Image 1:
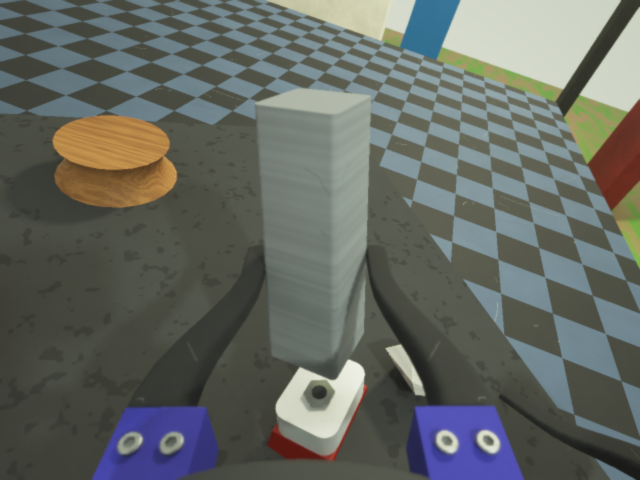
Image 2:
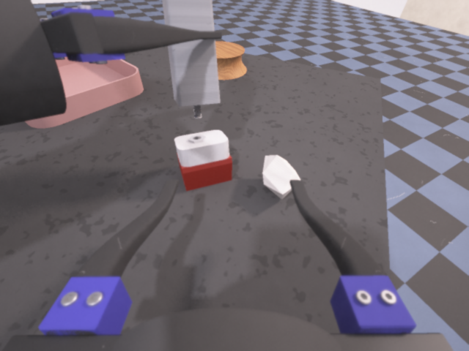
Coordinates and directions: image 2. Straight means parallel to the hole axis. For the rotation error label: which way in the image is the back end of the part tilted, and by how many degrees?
Right, 3°

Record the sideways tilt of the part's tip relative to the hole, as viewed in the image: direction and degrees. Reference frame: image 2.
Left, 3°

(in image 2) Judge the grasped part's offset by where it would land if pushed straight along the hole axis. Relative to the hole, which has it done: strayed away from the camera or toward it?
away

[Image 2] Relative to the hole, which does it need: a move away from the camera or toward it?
toward

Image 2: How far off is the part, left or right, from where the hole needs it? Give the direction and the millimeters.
3.3 mm right

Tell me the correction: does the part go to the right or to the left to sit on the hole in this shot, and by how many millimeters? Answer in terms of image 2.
To the left, 3.3 millimeters

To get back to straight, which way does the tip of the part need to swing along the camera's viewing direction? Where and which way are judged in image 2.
Away from the camera

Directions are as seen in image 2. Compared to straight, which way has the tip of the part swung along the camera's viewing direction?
Toward the camera

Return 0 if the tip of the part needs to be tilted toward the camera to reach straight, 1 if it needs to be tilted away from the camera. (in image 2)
1
